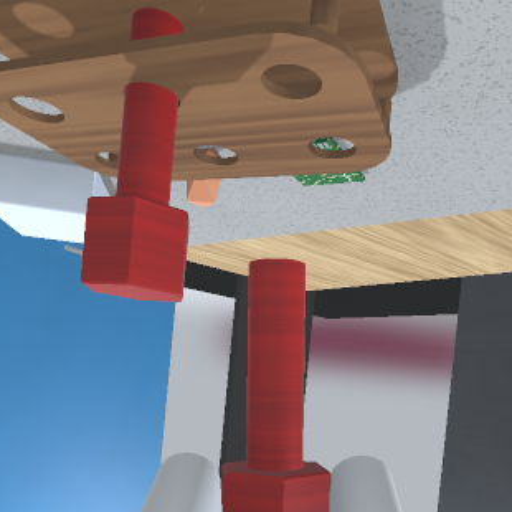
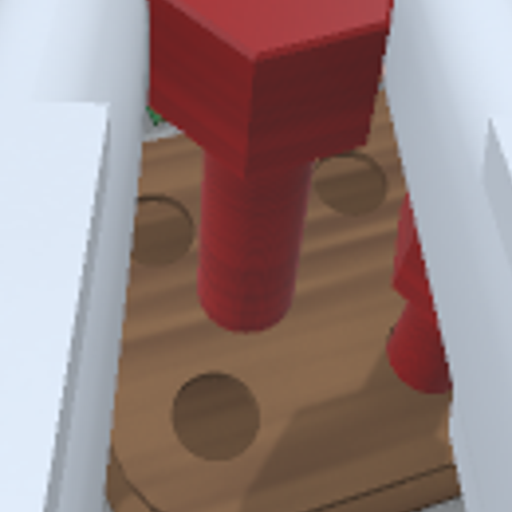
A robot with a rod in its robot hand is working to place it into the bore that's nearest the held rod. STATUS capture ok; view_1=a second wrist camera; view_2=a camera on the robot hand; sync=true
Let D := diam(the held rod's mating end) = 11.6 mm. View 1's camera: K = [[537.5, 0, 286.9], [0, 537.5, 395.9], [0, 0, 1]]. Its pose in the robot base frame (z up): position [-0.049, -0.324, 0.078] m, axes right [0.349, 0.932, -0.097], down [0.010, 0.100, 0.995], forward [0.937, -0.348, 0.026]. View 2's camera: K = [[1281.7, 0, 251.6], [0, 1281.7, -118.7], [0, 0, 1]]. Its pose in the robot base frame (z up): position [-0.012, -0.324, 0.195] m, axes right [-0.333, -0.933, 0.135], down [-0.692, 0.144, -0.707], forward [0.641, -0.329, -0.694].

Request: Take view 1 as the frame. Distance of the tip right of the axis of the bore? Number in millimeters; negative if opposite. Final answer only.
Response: 0.7
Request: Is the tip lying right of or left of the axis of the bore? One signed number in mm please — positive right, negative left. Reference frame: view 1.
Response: 0.7
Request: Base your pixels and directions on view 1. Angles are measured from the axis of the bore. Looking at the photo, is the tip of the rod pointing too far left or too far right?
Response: It's pointing too far left.
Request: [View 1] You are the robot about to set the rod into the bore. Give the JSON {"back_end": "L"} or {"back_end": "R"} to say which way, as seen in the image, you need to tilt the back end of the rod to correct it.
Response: {"back_end": "L"}
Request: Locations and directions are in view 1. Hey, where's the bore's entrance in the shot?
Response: (291, 82)
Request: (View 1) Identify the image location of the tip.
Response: (277, 264)
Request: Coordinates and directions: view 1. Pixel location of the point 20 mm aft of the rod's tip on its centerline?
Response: (275, 363)
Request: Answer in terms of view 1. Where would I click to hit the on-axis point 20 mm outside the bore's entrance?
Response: (281, 182)
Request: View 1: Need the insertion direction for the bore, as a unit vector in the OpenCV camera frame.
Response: [0.10, -0.99, -0.03]
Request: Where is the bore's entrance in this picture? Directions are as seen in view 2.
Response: (216, 415)
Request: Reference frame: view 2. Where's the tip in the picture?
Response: (245, 287)
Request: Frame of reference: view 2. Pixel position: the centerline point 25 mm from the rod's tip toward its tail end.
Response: (257, 170)
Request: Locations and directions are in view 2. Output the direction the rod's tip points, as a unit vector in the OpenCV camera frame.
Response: [-0.05, 0.71, 0.70]
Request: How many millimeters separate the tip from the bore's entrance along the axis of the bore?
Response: 36.6 mm
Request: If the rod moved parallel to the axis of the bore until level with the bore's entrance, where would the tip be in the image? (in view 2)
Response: (211, 415)
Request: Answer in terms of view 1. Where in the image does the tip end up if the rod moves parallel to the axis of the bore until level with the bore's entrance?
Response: (294, 82)
